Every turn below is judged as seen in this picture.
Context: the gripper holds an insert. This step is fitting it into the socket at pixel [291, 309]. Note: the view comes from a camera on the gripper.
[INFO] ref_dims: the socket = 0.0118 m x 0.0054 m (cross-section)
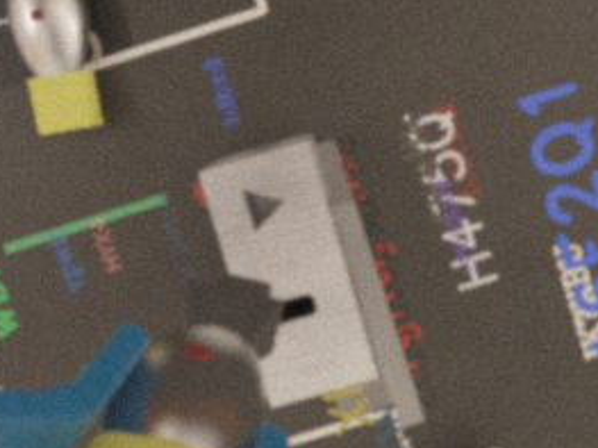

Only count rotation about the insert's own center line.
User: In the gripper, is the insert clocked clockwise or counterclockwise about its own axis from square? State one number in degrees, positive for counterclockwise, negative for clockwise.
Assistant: 25
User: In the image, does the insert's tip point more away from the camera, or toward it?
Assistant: away
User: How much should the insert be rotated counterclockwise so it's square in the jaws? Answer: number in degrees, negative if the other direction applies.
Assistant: -25
